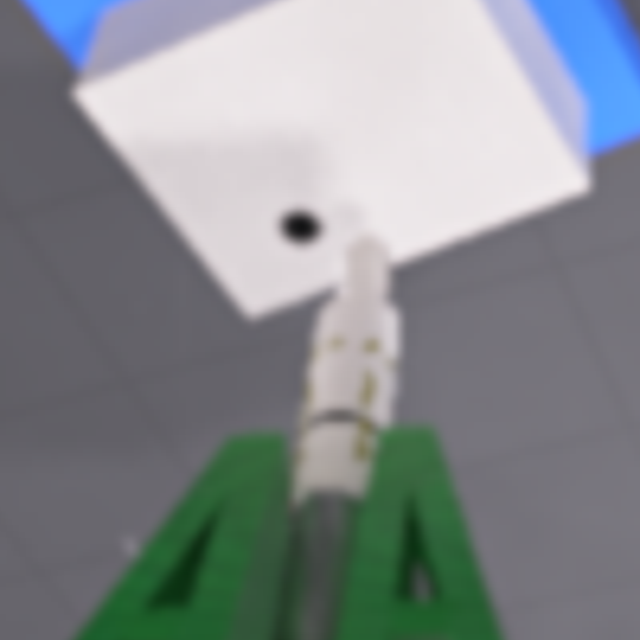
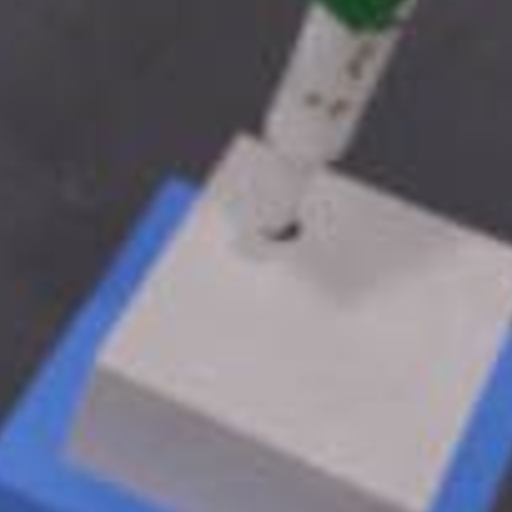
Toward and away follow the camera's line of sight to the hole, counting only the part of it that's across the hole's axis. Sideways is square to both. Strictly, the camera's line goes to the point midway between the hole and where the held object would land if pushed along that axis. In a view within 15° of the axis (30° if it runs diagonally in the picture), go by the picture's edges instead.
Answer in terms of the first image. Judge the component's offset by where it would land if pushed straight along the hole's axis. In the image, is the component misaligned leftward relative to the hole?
No
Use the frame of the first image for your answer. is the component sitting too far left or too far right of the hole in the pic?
too far right
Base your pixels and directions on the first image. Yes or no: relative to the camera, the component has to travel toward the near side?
No
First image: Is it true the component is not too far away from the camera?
Yes
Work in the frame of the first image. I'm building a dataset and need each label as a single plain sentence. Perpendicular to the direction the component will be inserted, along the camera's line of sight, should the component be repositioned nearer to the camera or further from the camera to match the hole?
It should be repositioned further from the camera.
